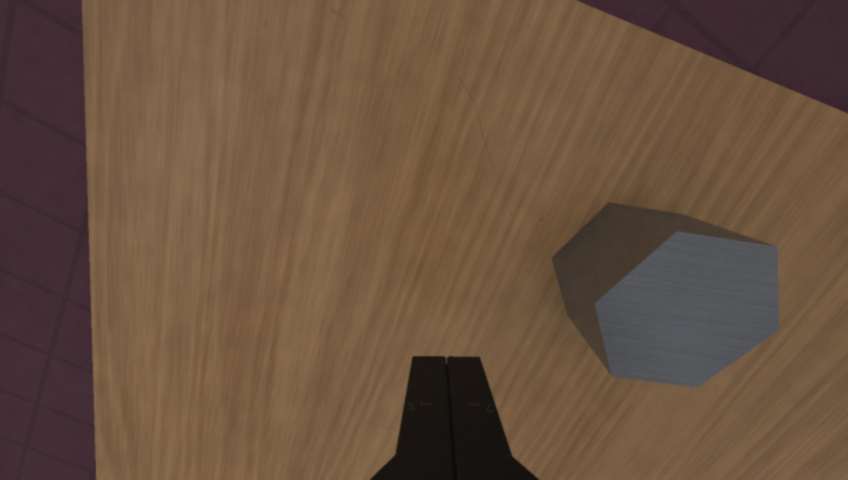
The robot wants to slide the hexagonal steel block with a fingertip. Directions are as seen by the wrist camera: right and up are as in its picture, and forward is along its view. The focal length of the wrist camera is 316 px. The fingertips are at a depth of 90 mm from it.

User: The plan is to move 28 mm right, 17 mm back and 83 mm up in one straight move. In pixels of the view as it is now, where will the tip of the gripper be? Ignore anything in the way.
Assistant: (574, 45)

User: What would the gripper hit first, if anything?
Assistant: Nothing

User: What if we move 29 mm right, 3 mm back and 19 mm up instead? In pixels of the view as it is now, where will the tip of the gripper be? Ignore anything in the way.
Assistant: (552, 310)
